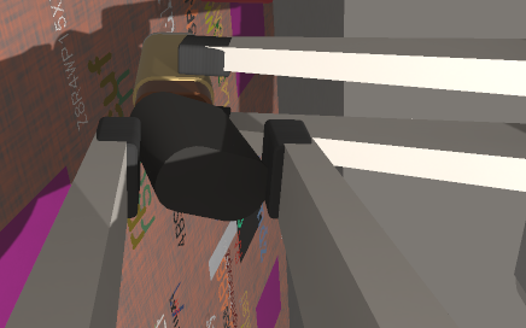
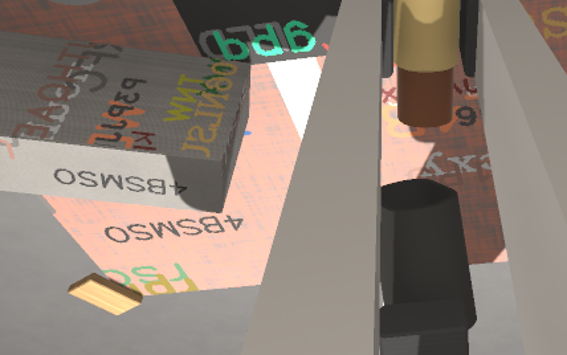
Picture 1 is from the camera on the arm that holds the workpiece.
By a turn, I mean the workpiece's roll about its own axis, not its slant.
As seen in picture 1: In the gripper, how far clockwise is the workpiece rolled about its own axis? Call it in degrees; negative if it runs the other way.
22
